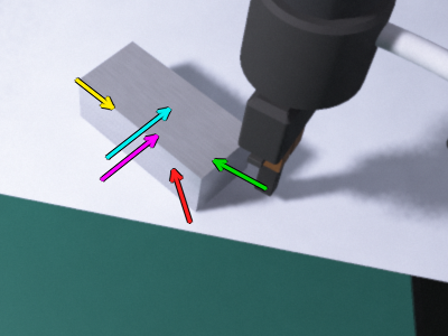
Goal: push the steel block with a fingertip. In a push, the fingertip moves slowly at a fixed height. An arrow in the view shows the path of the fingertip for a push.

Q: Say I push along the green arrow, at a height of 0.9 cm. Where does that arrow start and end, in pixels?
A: From (265, 188) to (215, 161)

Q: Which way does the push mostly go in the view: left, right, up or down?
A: left

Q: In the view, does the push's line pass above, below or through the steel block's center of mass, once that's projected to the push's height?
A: Through it

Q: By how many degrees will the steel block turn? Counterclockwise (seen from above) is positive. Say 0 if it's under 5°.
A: 0
